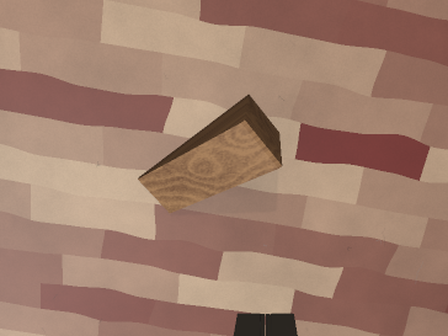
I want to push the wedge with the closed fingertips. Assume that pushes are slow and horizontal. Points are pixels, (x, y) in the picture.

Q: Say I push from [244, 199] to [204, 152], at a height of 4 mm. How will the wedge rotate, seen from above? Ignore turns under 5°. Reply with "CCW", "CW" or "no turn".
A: CW
